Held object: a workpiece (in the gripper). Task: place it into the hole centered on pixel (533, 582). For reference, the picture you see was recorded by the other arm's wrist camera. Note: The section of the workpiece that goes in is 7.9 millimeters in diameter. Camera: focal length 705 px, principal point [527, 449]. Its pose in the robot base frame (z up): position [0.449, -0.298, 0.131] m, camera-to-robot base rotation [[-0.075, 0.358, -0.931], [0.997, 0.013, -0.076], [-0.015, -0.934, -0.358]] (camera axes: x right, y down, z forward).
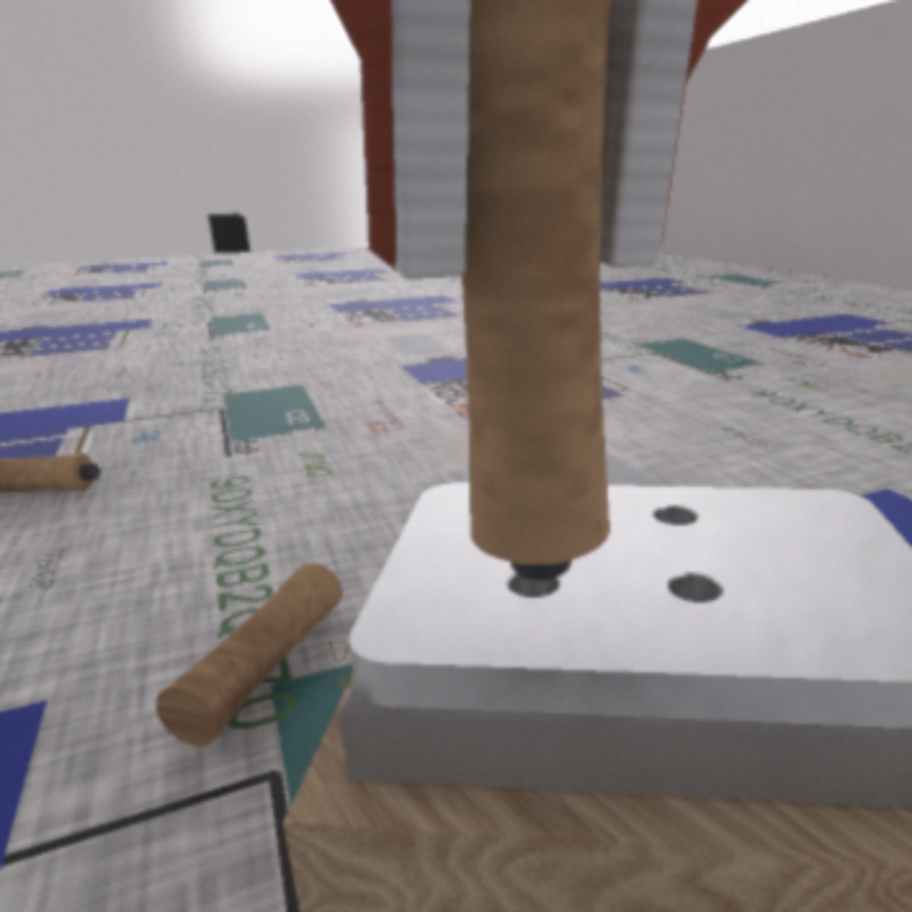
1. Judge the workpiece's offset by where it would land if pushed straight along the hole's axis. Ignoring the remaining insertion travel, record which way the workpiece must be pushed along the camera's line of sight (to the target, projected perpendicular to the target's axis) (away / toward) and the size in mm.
Away, 22.7 mm
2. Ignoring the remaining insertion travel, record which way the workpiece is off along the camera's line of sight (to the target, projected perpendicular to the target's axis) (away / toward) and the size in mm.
Toward, 22.7 mm
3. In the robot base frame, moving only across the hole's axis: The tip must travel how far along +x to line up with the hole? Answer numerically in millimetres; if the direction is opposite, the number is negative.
-22.6
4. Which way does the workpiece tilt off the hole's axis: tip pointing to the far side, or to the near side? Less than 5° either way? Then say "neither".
neither
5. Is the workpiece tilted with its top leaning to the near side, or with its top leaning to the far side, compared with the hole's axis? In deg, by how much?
0.7° to the near side
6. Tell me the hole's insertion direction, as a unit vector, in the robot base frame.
[0.00, 0.00, -1.00]
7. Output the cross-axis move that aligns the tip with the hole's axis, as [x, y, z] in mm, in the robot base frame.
[-22.6, -2.6, 0.0]
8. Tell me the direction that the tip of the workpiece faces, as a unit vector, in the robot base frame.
[-0.01, 0.02, -1.00]
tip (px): [541, 564]
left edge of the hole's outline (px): [508, 582]
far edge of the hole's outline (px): [533, 569]
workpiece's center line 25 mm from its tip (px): [534, 375]
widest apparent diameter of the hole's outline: 51 px
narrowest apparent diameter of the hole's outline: 27 px
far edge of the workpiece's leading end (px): [540, 549]
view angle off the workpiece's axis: 59.0°
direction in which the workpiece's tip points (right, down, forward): [0.04, 0.93, 0.37]
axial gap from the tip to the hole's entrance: 16.7 mm
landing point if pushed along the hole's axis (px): [542, 671]
